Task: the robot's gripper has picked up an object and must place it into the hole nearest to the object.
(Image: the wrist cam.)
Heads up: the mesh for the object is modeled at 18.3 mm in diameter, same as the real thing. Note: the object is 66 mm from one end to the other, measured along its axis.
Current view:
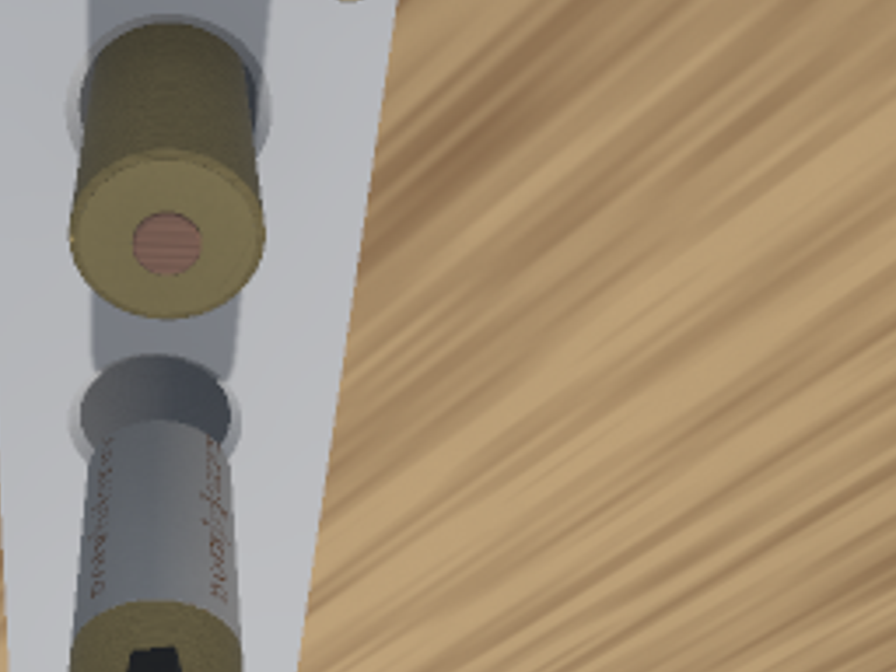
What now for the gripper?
It's lined up and straight, so push it straight in.
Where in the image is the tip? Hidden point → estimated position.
[159, 474]
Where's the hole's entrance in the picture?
[155, 424]
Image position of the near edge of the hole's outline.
[156, 362]
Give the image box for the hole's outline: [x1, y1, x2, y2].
[79, 363, 231, 481]
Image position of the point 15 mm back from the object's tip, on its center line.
[157, 561]
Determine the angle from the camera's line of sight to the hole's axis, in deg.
39.4
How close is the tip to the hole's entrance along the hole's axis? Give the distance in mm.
9.9 mm
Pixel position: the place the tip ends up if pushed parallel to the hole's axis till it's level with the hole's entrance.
[160, 424]
